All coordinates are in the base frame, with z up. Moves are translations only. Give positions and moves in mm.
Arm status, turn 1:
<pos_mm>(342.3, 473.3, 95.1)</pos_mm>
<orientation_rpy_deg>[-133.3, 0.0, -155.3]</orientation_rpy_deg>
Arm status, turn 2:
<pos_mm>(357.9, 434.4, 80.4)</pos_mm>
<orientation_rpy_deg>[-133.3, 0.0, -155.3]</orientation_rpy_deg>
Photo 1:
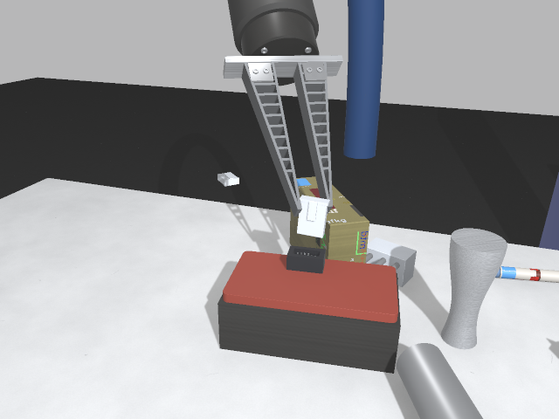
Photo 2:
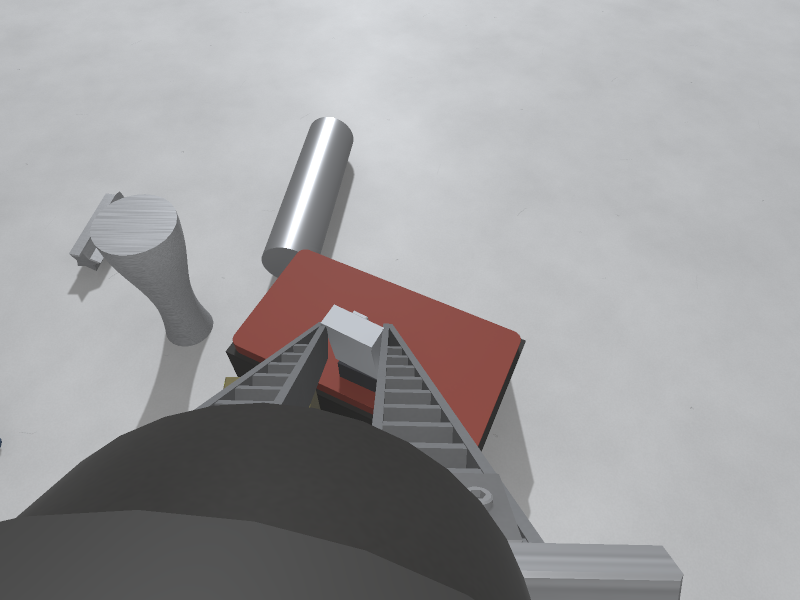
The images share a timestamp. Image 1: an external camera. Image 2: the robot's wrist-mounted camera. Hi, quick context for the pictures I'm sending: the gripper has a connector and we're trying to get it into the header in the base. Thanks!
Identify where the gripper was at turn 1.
(342.3, 473.3, 95.1)
